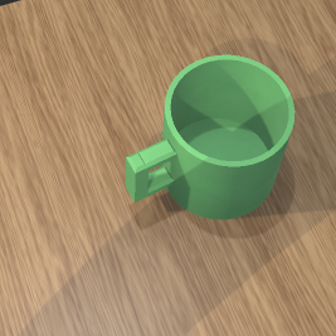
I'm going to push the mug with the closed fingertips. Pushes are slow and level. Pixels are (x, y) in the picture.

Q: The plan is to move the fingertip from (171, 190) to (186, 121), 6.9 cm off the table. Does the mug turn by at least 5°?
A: Yes
